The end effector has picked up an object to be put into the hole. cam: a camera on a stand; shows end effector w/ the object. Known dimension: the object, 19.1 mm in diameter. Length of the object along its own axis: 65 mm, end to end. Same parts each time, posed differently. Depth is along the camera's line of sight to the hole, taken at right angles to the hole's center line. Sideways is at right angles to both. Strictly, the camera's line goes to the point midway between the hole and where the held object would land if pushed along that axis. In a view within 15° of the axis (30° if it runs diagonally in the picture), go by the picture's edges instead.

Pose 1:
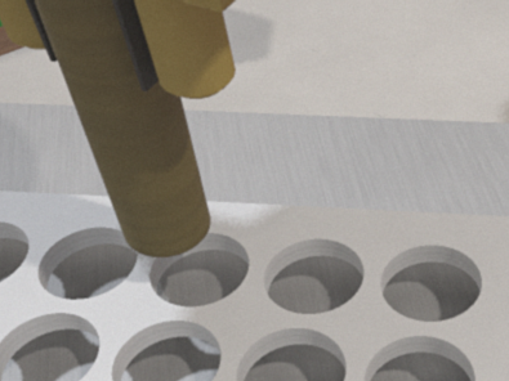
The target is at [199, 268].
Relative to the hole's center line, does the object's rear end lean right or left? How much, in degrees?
2 degrees right

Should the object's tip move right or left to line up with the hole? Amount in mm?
4 mm right
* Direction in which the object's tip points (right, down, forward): [-0.02, 0.59, 0.81]
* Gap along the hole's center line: 11 mm

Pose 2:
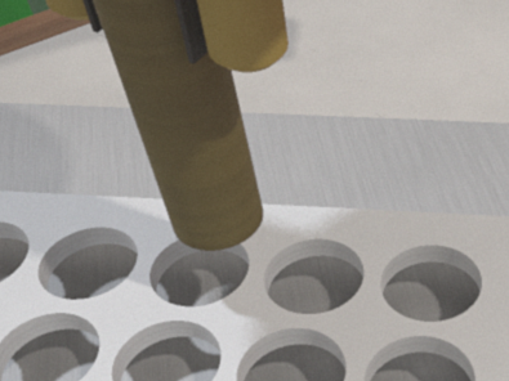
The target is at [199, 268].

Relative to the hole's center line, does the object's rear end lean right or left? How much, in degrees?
0 degrees

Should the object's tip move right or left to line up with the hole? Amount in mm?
7 mm left
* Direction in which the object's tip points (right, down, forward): [0.03, 0.63, 0.77]
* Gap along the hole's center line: 18 mm

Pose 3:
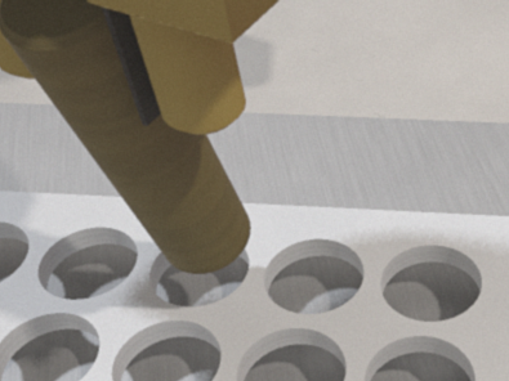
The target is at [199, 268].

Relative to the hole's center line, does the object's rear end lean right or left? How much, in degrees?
9 degrees left

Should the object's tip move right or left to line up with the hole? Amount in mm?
4 mm left
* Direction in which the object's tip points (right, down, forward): [0.12, 0.45, 0.88]
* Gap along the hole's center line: 17 mm

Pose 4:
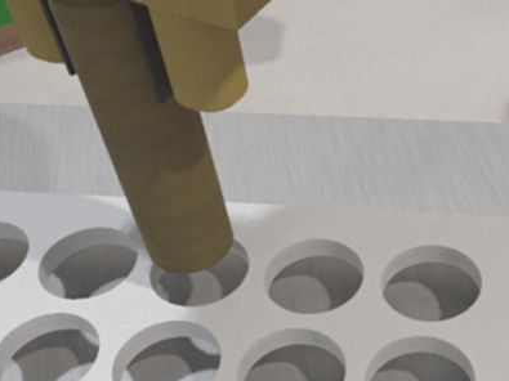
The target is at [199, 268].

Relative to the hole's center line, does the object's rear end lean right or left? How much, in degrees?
0 degrees

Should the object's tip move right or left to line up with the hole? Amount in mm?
0 mm
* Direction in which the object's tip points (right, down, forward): [0.03, 0.63, 0.77]
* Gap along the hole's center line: 8 mm

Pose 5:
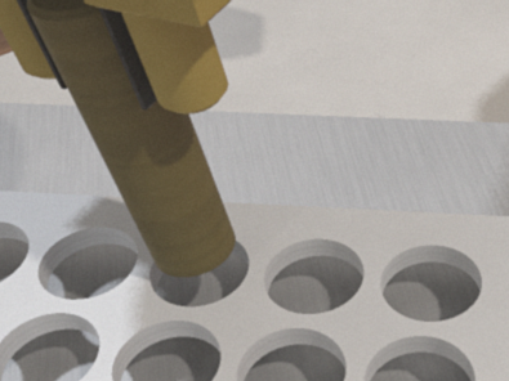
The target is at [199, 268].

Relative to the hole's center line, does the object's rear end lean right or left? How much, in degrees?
4 degrees left
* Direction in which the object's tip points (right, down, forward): [0.12, 0.64, 0.76]
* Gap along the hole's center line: 4 mm

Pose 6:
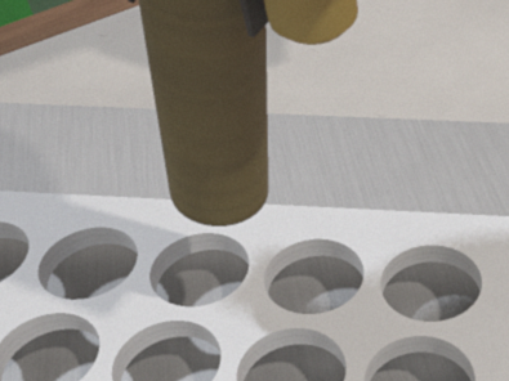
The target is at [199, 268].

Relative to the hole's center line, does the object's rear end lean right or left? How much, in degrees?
7 degrees right

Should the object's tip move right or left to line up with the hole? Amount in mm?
9 mm left
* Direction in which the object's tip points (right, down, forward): [-0.13, 0.55, 0.83]
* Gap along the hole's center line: 30 mm

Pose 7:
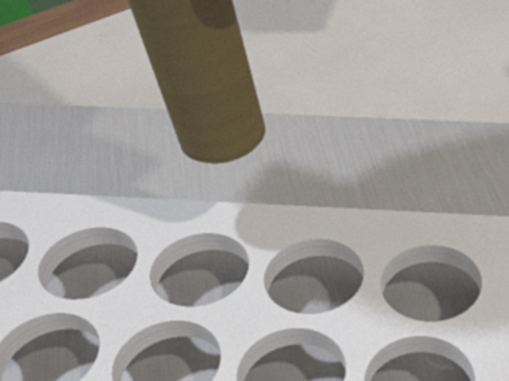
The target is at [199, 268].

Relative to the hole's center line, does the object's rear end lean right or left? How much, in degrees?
2 degrees left

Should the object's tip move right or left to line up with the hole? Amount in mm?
13 mm left
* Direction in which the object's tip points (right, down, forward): [0.09, 0.66, 0.75]
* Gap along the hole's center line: 23 mm
